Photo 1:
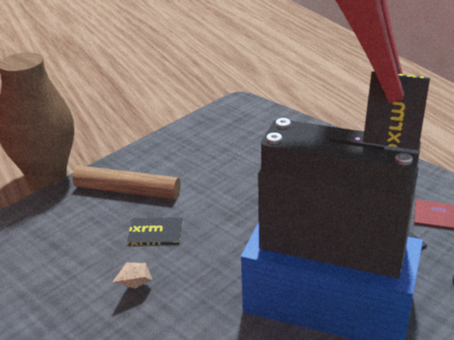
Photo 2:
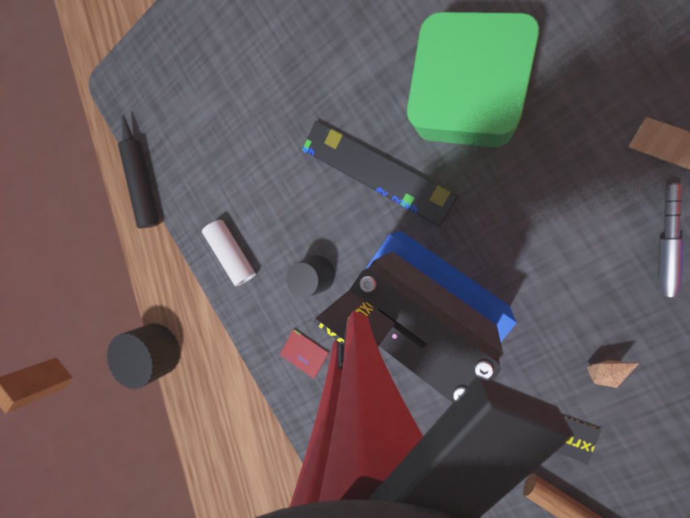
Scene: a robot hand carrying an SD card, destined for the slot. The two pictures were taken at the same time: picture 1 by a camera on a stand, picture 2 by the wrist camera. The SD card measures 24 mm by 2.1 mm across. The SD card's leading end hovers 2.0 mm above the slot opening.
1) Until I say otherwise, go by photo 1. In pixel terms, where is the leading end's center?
(390, 145)
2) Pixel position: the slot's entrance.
(355, 144)
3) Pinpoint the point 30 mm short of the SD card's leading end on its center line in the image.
(399, 79)
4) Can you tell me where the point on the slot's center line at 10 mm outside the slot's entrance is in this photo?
(357, 124)
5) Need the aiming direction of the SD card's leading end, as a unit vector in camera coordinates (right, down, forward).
[-0.03, 0.91, 0.41]
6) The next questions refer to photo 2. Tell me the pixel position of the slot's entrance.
(400, 328)
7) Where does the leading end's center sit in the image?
(370, 307)
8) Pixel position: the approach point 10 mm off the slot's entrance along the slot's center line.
(396, 335)
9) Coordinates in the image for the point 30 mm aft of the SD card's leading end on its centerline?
(342, 337)
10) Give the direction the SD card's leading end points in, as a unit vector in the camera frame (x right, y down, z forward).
[0.39, -0.25, 0.89]
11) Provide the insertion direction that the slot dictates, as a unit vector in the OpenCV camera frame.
[0.30, -0.11, 0.95]
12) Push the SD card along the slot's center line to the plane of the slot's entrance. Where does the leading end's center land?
(371, 306)
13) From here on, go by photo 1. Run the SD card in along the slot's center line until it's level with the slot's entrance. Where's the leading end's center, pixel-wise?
(390, 149)
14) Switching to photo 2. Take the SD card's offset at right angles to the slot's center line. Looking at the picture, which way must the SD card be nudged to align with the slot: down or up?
Down
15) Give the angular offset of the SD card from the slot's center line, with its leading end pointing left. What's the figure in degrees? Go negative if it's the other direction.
-6
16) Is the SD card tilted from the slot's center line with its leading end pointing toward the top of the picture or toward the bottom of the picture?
up
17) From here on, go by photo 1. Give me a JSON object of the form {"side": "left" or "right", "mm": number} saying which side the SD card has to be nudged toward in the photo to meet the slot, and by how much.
{"side": "left", "mm": 15.0}
